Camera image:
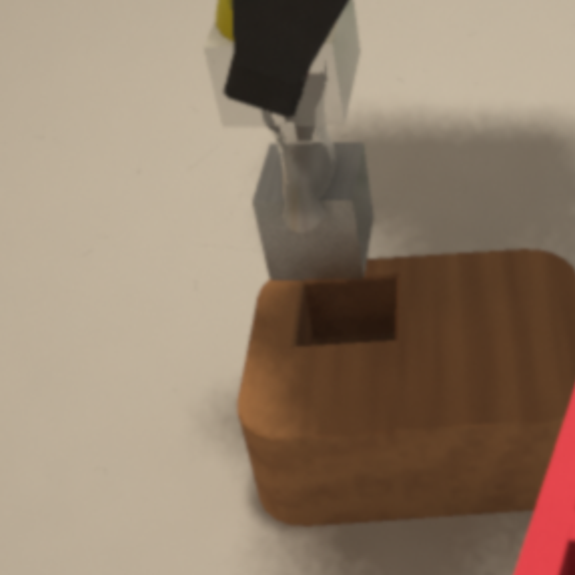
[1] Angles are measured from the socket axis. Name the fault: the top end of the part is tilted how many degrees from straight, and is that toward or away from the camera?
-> 3 degrees toward the camera
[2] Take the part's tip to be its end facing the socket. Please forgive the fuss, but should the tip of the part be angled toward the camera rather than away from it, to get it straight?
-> Yes
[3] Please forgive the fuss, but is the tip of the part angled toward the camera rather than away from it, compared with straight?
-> No
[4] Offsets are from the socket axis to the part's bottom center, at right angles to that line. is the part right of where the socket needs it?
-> no
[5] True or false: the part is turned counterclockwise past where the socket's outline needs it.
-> False
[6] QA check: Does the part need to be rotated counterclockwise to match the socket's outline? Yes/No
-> Yes
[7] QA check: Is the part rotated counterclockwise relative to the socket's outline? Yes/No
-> No
